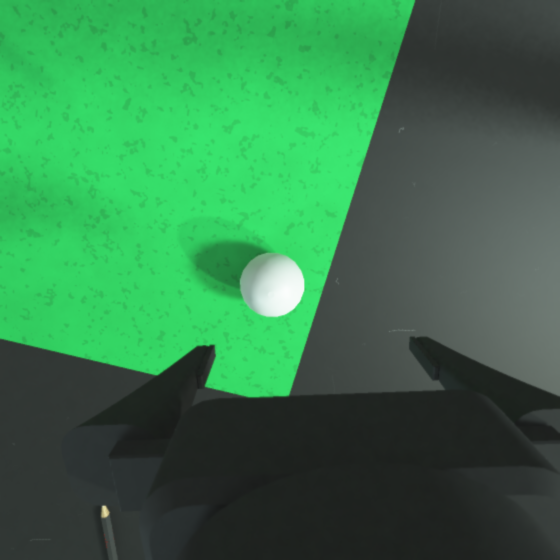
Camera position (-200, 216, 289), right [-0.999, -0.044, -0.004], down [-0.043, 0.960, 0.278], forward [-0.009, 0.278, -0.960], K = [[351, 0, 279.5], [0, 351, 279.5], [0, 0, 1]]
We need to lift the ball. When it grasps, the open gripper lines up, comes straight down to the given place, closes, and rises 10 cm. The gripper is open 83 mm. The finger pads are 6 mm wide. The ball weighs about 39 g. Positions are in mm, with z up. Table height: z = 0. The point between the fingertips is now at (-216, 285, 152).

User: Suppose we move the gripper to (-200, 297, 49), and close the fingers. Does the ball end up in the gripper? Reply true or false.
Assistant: false

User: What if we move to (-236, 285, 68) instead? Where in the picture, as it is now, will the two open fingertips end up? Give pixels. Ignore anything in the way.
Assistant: (269, 291) and (394, 286)

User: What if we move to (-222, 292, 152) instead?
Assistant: (228, 365) and (419, 358)

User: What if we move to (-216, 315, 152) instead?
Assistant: (216, 410) and (398, 404)

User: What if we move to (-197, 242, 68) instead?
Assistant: (208, 224) and (340, 218)

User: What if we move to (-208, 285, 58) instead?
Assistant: (228, 285) and (349, 280)

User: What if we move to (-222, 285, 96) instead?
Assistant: (242, 305) and (384, 299)

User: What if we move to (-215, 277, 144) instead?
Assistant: (215, 326) and (402, 318)

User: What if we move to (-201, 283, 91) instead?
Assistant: (209, 298) and (348, 292)
